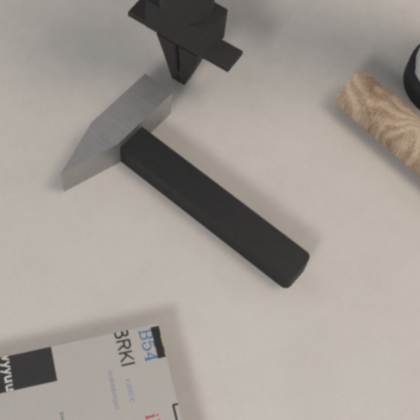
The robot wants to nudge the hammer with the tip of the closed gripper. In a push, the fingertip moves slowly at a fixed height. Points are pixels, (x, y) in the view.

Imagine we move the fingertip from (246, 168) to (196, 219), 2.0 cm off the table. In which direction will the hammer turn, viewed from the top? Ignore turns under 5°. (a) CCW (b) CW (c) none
b
